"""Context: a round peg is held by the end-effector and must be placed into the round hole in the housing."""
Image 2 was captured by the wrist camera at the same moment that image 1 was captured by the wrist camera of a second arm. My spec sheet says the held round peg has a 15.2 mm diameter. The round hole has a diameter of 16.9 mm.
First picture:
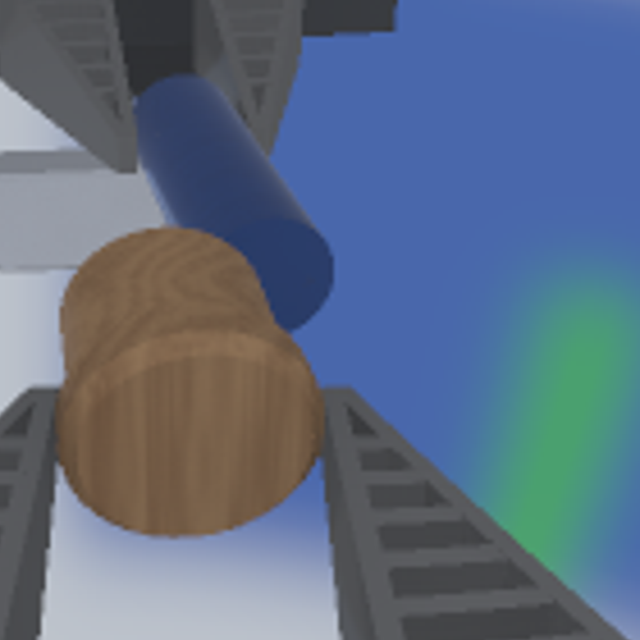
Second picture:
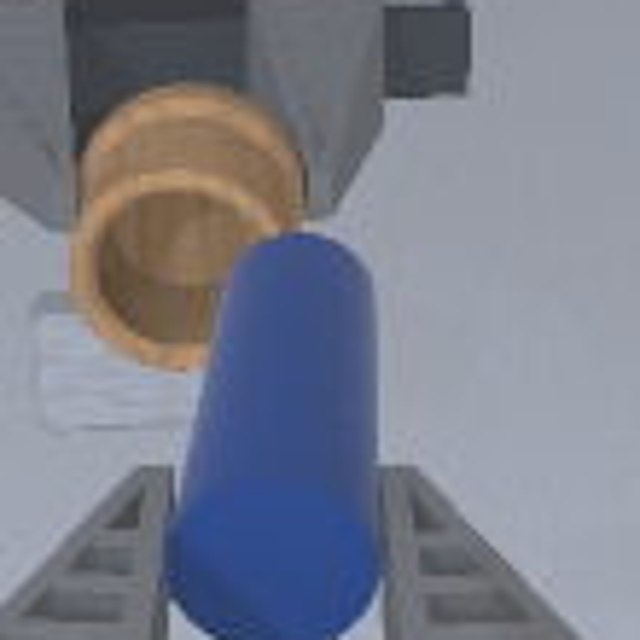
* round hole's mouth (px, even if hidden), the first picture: [161, 313]
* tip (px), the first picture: [268, 280]
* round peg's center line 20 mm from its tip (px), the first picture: [225, 205]
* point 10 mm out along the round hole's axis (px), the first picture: [150, 267]
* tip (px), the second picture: [299, 303]
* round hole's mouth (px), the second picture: [179, 275]
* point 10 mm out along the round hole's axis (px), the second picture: [172, 320]
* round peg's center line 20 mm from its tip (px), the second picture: [289, 394]
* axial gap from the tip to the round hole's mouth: 0.7 mm
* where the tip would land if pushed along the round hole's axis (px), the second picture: [298, 300]
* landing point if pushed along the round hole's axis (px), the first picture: [269, 283]
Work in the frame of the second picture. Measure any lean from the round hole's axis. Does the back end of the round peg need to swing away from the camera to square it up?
Yes
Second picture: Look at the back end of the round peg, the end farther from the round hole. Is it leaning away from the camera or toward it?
Toward it
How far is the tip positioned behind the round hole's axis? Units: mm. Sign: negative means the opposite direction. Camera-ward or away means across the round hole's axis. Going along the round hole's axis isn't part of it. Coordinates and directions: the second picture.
2.1
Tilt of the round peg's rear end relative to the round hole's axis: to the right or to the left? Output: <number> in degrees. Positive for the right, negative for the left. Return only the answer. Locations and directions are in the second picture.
-3
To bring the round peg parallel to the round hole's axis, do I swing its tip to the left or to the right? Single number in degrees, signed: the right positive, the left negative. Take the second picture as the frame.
-3
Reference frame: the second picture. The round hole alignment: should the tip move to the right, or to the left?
left
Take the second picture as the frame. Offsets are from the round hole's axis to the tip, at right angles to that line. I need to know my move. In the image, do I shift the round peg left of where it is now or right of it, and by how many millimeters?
Left of it, 11.8 mm
